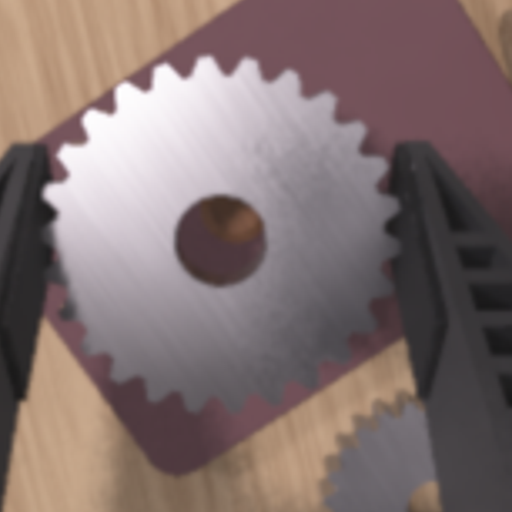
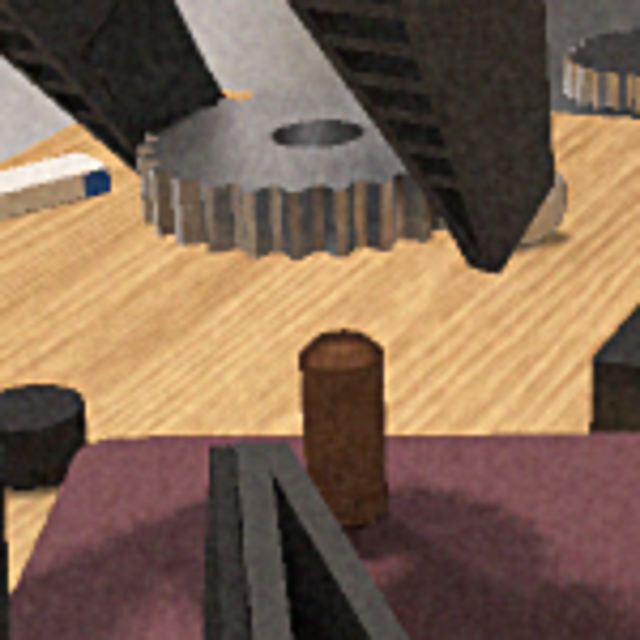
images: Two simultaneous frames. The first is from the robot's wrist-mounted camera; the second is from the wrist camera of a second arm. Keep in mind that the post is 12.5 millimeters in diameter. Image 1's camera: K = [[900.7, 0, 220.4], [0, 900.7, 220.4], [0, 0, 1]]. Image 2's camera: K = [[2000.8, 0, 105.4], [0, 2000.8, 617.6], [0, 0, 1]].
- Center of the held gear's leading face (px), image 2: (319, 197)
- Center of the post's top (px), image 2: (340, 340)
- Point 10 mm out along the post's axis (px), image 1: (236, 217)
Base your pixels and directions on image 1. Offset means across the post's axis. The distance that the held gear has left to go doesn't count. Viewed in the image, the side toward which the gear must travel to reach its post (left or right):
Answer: Right
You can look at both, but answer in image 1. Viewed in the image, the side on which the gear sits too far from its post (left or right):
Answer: Left
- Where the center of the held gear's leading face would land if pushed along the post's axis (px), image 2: (325, 337)
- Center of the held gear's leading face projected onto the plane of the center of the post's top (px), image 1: (220, 211)
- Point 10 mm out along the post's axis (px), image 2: (338, 276)
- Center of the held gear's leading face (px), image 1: (220, 230)
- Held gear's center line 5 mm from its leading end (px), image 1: (220, 236)
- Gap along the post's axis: 21.4 mm
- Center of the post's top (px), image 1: (235, 209)
